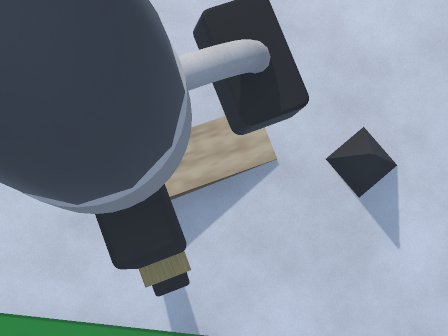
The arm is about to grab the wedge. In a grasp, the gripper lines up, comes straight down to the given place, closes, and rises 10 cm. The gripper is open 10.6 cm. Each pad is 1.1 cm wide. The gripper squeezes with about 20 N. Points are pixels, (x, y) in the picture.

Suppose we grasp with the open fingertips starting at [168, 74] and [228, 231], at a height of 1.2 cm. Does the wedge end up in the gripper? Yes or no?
Yes
